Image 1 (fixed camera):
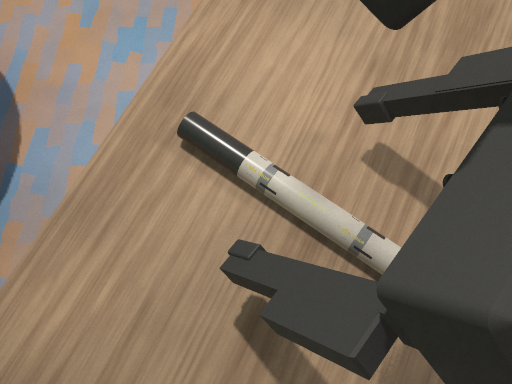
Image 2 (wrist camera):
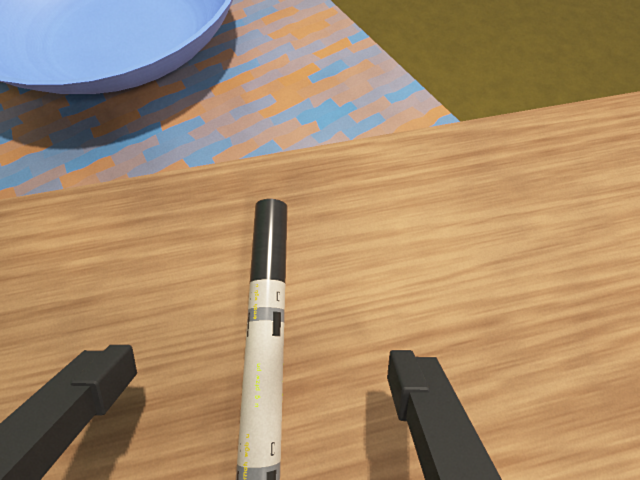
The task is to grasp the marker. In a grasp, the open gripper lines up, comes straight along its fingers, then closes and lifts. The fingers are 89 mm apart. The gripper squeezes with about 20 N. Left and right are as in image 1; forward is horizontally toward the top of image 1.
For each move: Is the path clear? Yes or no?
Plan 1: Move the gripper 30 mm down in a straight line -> No
